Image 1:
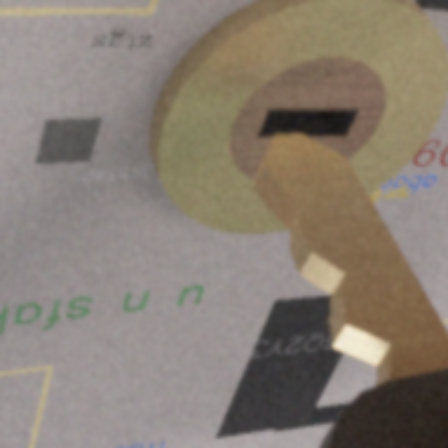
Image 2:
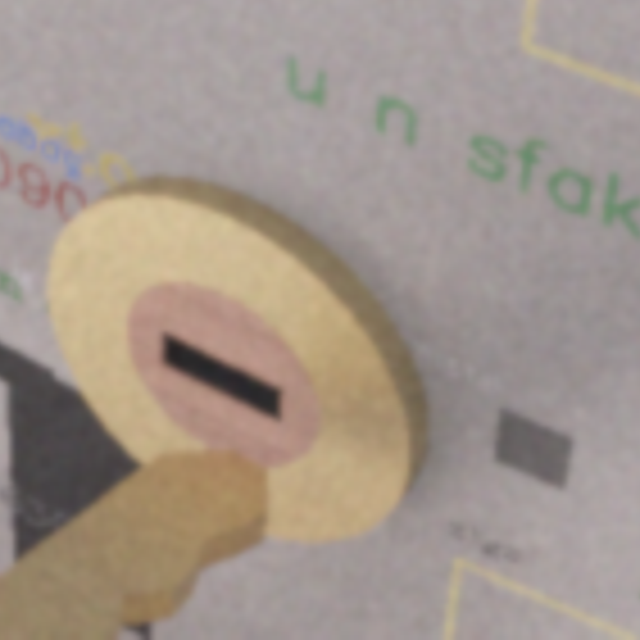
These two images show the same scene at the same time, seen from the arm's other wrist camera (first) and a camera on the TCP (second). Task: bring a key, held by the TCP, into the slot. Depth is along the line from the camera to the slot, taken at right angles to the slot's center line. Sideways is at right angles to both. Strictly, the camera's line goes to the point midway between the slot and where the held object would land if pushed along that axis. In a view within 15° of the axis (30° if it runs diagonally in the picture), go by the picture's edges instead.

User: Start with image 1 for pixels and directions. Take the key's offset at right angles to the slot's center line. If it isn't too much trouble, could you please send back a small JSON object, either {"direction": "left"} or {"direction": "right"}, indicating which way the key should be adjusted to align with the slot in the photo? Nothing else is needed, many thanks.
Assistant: {"direction": "right"}
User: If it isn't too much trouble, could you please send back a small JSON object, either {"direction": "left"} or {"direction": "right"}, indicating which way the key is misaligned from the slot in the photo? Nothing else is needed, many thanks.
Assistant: {"direction": "left"}
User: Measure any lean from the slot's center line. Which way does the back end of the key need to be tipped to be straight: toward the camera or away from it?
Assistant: The back end needs to be tipped toward the camera.
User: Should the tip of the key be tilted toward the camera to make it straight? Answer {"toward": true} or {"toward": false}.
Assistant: {"toward": false}
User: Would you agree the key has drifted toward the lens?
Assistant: Yes
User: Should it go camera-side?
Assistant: No.
